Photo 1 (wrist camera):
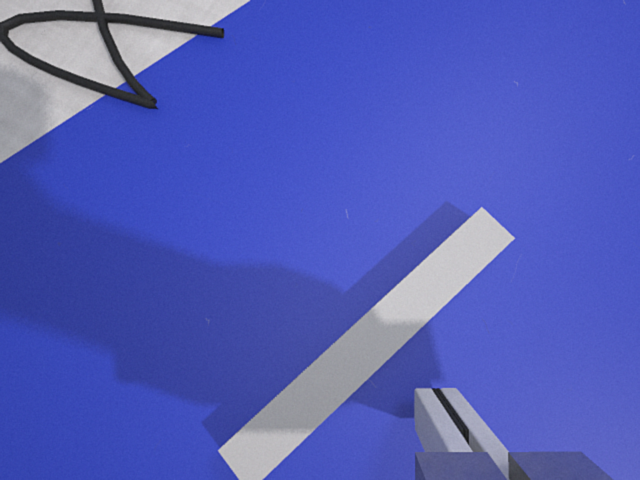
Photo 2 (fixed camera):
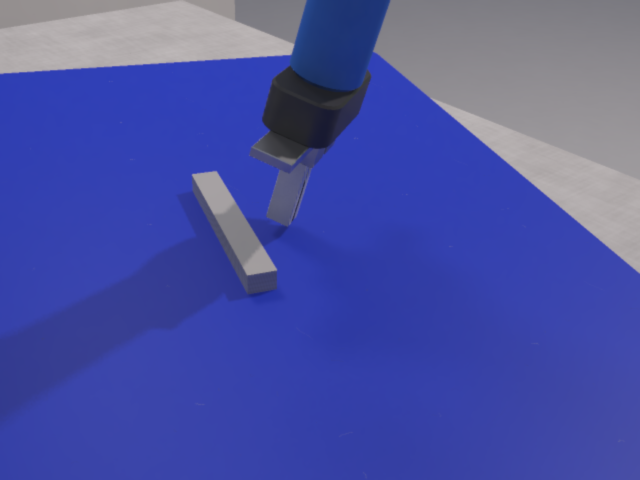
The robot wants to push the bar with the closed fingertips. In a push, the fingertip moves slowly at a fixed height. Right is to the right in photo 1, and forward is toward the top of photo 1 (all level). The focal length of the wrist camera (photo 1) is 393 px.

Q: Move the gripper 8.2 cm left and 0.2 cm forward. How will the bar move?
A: It slides, and turns clockwise by about 25° (seen from above).
